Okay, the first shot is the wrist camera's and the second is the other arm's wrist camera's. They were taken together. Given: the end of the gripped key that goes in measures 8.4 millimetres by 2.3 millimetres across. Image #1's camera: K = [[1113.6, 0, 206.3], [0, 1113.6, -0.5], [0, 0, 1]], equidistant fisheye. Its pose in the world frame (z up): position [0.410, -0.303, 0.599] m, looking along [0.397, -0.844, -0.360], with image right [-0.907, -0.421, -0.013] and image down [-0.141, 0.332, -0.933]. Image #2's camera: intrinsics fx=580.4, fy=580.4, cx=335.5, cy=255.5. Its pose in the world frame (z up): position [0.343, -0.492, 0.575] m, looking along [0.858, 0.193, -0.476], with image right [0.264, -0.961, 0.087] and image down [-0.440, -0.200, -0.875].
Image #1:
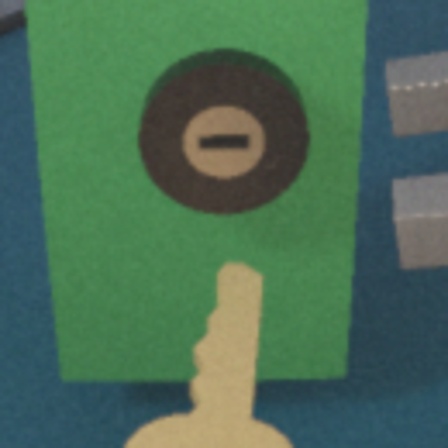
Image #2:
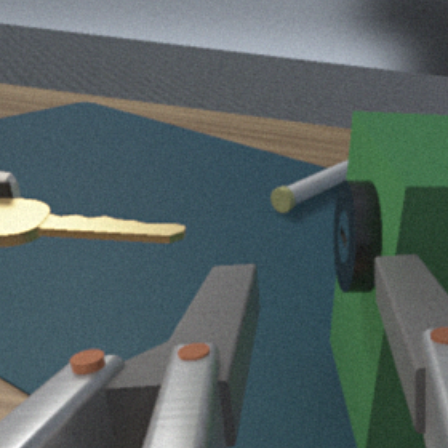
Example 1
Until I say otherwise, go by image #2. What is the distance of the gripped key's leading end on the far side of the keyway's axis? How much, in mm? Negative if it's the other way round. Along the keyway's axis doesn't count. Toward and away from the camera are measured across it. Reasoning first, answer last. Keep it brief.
Image #2: tip at [184, 232], keyway at [343, 236]
Image #1: tip at [234, 270], keyway at [224, 142]
Let g be the gap along the axis, d the offset away from image #2's camera, and s the offset downward in image #2
s ≈ -0.9 mm
In image #2 it looks 40.8 mm out along the axis: 0.98 g + 0.2 d = 40.8
In image #1 it looks 1.0 mm across the axis (right is positive): -0.9 d + 0.43 s = 1.0
Solving: g = 41.9 mm, d = -1.5 mm
Answer: -1.5
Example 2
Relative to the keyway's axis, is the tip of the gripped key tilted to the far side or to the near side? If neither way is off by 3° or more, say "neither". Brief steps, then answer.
If it were straight, the gripped key would be seen about 94° from end-on
It's seen about 98° from end-on
Its rear end leans 98 - 94 = 4° to the far side, so its tip points to the near side
Answer: Near side
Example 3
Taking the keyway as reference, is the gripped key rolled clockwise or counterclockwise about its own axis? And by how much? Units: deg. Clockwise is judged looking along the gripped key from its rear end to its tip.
1° clockwise
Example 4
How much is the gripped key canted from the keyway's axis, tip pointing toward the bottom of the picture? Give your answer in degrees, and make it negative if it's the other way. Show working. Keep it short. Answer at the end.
Tip at [184, 232]
30 mm back along its center line: [62, 225]
If it were straight, that would be at [59, 232]
The difference has a component of 7.1 px toward the top of the picture
At about 4.03 px/mm, that's 7.1 / 4.03 = 1.8 mm
Its rear end leans asin(1.8 / 30) = 3° that way, so its tip points toward the bottom of the picture
Answer: 3
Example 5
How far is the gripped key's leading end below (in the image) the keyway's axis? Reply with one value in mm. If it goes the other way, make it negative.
-0.9
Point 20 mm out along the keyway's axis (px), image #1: [225, 200]
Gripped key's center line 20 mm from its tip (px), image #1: [223, 355]
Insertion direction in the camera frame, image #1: [0.00, -0.36, 0.93]
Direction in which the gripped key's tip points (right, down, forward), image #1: [0.09, -0.34, 0.94]
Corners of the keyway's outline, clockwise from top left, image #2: [341, 224], [347, 239], [346, 249], [340, 234]
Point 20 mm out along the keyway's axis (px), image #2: [269, 236]
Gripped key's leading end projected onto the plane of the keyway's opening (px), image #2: [344, 233]
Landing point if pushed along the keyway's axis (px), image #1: [229, 134]
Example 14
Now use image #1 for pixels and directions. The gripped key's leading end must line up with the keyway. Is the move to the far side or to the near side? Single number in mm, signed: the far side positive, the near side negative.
1.5
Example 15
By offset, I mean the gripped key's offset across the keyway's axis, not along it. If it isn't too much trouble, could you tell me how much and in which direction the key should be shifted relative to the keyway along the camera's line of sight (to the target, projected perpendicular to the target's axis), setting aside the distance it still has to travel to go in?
1.5 mm away from the camera
